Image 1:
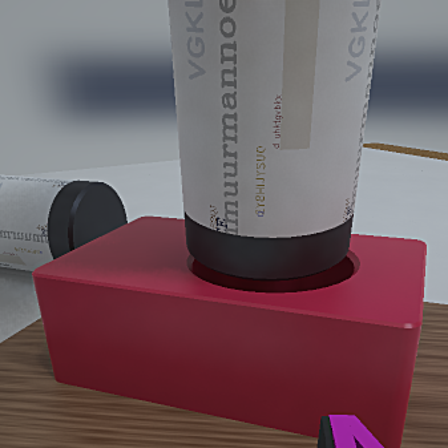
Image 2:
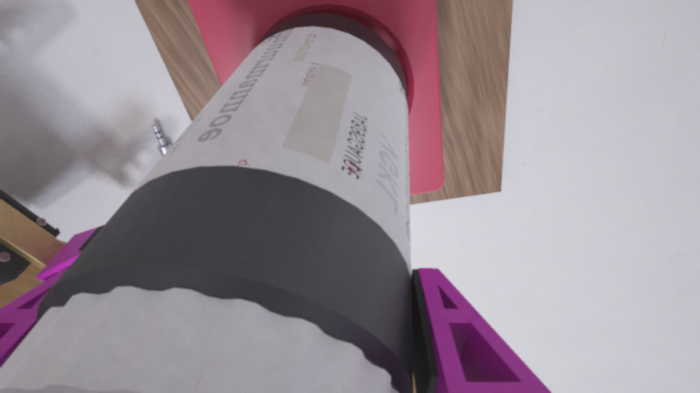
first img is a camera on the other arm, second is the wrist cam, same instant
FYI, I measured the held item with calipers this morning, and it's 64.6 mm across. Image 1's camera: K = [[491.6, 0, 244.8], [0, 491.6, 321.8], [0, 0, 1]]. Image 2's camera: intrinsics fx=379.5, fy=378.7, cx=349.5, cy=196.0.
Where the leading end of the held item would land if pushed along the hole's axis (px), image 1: (267, 258)
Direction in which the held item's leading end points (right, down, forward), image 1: [0.00, 0.83, 0.56]
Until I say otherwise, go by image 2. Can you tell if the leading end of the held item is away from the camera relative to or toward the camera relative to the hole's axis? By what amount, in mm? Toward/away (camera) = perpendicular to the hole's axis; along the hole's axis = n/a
Toward, 1.6 mm
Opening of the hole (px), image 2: (331, 95)
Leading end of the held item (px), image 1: (267, 244)
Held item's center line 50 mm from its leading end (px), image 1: (270, 111)
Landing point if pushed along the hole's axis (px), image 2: (327, 91)
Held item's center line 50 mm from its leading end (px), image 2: (302, 169)
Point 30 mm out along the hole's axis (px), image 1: (273, 183)
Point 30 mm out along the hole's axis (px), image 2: (327, 127)
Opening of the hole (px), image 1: (272, 258)
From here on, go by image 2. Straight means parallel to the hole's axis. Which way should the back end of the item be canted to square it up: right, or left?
It should be canted right.
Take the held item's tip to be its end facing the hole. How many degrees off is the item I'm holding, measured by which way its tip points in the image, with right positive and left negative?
5°
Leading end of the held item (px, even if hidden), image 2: (327, 97)
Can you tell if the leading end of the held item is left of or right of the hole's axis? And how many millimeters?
Left, 1.5 mm
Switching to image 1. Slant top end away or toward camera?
away
